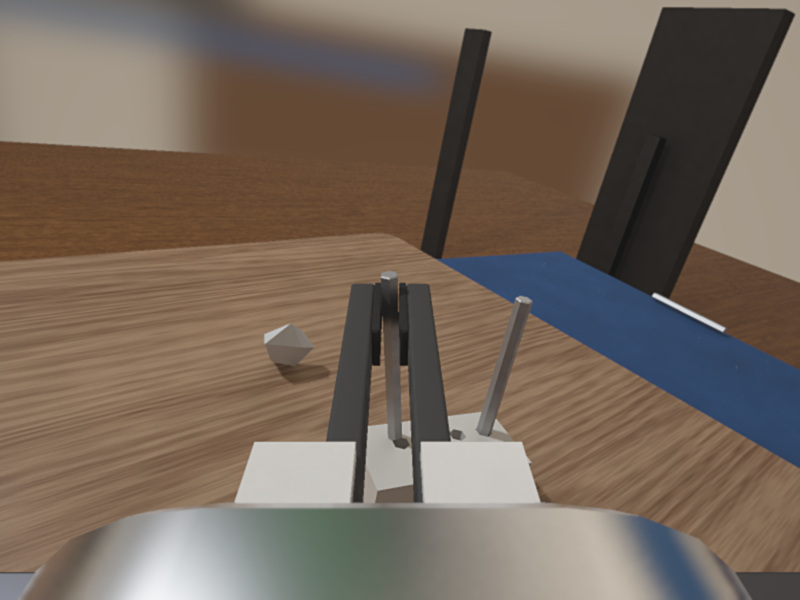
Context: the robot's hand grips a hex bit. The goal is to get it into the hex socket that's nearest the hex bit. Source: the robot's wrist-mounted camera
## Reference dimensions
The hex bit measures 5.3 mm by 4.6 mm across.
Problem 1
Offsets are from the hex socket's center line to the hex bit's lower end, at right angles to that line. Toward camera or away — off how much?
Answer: 2 mm away from the camera.
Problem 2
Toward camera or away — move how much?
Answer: 2 mm toward the camera.
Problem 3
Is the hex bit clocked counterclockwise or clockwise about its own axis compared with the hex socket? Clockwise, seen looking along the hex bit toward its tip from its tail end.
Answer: clockwise
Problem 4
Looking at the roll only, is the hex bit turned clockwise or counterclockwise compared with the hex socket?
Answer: clockwise
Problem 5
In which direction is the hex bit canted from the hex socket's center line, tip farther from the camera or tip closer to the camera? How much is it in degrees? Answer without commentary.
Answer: 4° farther
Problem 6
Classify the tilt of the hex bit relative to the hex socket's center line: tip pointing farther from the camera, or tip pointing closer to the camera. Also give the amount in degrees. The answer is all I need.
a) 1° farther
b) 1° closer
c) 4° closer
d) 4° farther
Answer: d
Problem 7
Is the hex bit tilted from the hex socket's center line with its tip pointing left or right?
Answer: right
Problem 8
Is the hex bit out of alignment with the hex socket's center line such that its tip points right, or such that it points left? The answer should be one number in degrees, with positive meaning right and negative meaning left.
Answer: 11
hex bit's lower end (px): (395, 435)
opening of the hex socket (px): (401, 443)
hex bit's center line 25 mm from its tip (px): (392, 372)
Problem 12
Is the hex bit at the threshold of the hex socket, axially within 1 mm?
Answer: yes
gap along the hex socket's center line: 1 mm
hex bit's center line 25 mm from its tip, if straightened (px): (408, 371)
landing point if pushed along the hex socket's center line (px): (394, 436)
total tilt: 11°
